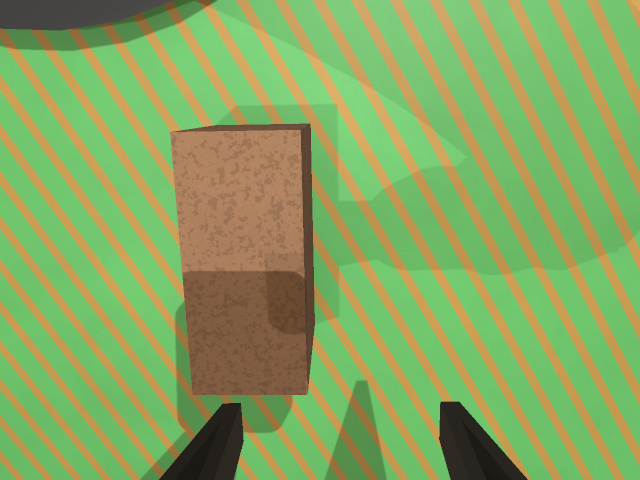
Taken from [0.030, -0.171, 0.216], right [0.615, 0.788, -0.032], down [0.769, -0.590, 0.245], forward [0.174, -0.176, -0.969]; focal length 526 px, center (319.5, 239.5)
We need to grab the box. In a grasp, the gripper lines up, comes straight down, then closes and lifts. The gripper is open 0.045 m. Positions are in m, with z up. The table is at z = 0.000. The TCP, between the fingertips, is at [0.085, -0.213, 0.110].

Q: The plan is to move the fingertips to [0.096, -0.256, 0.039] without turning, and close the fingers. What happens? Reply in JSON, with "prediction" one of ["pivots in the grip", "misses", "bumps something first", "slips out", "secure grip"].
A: {"prediction": "misses"}
